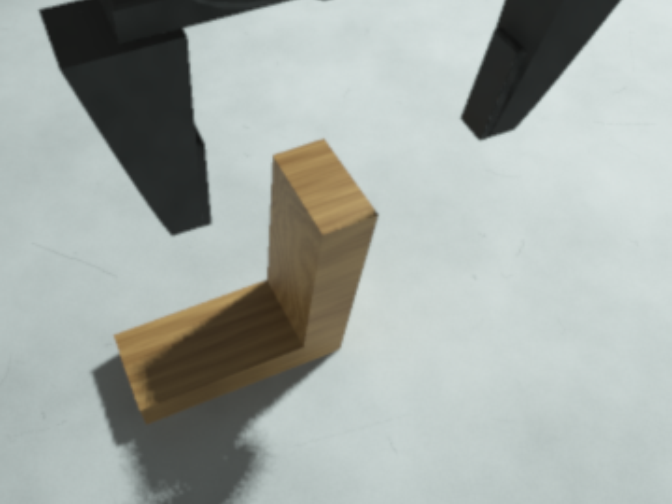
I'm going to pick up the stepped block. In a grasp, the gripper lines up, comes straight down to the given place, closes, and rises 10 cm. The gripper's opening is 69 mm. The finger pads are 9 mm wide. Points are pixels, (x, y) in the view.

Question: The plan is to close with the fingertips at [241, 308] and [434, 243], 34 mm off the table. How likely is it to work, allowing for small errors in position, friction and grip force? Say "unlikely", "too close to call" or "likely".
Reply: likely
